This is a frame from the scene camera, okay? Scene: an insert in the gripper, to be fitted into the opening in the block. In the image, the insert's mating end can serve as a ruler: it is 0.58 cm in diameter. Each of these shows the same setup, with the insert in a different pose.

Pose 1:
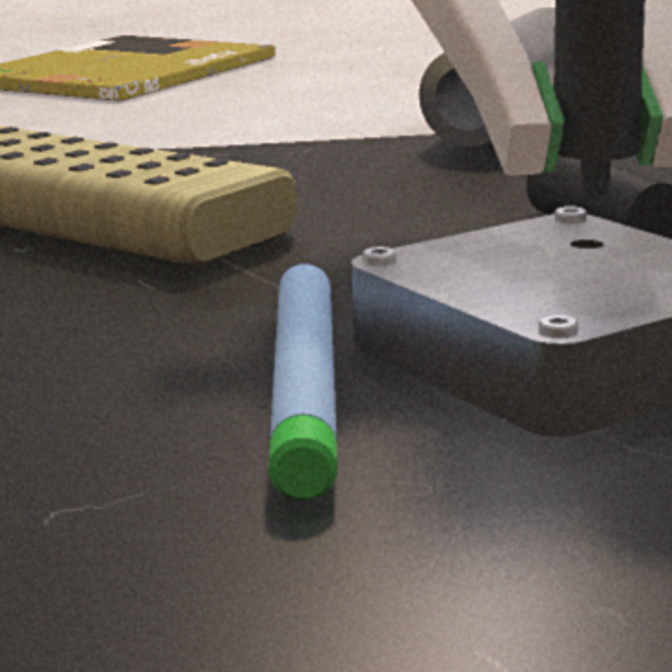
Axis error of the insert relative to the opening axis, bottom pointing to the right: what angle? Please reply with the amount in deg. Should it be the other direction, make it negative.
0
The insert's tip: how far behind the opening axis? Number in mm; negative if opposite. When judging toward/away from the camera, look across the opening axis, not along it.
3.3
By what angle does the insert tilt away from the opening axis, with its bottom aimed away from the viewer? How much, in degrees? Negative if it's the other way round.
0
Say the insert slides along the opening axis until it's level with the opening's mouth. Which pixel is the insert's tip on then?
[593, 239]
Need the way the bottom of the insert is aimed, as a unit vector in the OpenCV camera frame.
[0.02, 0.93, 0.36]

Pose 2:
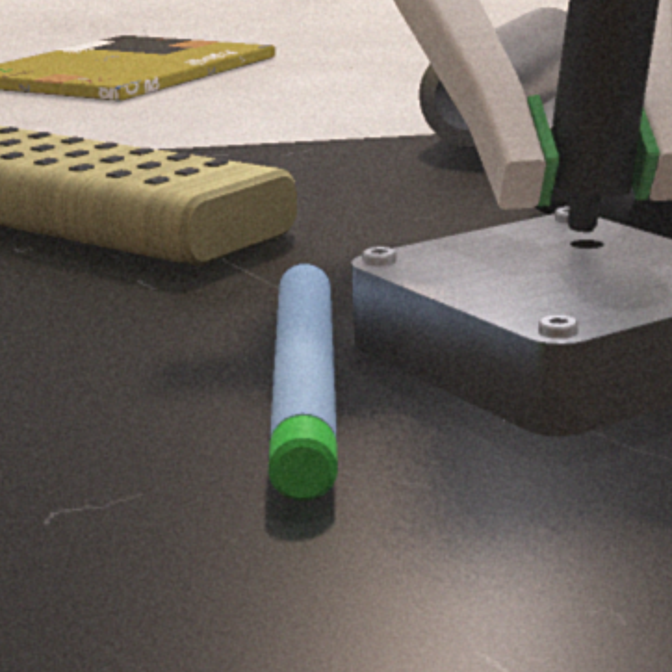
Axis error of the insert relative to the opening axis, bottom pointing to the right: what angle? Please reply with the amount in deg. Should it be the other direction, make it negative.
-6
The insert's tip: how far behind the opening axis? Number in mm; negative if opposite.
2.0
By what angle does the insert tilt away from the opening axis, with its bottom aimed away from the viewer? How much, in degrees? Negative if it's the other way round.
-2
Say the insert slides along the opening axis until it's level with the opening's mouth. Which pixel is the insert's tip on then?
[580, 241]
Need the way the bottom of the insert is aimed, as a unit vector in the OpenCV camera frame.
[-0.10, 0.94, 0.33]

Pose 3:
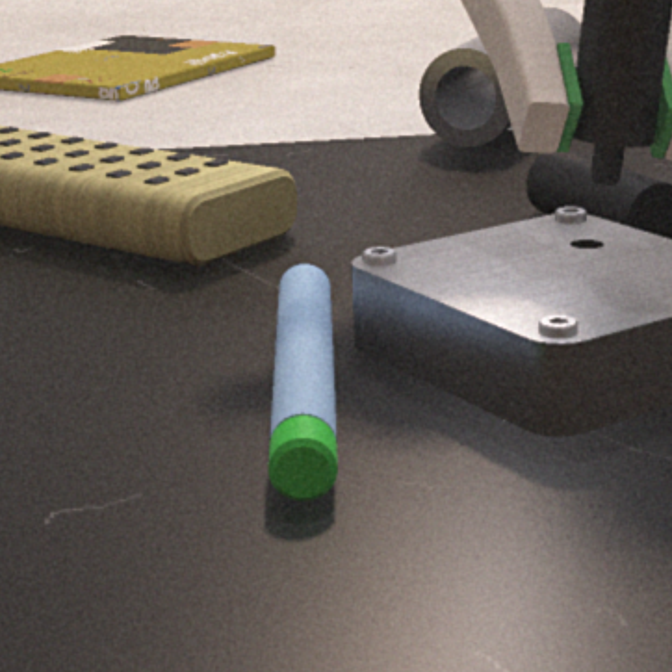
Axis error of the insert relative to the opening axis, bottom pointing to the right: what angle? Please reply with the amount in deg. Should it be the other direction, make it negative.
-6
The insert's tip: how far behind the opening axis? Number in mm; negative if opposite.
6.0
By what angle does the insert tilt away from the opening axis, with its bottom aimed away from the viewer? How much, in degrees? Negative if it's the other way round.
-2
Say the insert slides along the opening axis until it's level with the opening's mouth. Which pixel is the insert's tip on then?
[602, 235]
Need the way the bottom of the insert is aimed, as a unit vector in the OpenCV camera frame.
[-0.08, 0.94, 0.34]
